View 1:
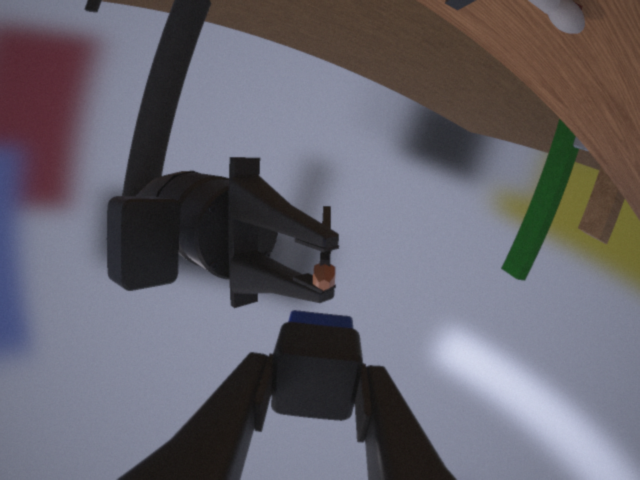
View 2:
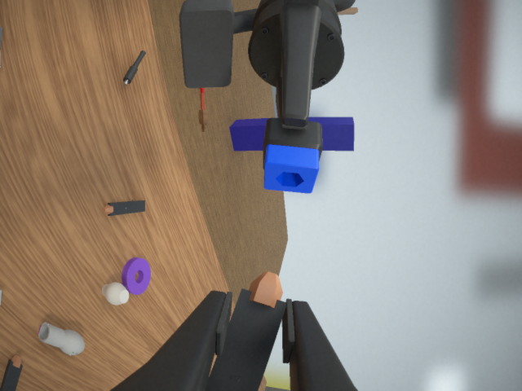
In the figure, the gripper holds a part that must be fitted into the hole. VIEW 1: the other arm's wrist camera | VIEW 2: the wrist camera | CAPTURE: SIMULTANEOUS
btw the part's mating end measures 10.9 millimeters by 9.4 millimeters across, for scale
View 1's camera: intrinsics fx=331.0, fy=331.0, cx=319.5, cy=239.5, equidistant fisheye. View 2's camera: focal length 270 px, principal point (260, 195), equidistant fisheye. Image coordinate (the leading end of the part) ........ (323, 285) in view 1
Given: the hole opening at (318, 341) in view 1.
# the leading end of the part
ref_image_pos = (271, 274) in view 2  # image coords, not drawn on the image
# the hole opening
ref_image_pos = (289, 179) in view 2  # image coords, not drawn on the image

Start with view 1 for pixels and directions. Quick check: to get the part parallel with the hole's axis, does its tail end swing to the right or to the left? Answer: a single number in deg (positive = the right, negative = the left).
1.4
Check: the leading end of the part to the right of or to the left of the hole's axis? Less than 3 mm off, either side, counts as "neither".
neither
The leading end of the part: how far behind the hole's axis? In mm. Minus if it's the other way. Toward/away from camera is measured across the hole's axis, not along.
-3.5
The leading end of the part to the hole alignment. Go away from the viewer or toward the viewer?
Away
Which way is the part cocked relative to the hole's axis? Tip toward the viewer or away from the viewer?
Away
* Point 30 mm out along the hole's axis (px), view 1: (322, 300)
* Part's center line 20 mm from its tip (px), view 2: (252, 331)
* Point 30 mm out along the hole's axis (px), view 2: (284, 253)
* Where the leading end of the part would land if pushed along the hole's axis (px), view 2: (280, 179)
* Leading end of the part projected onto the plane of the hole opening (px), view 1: (320, 331)
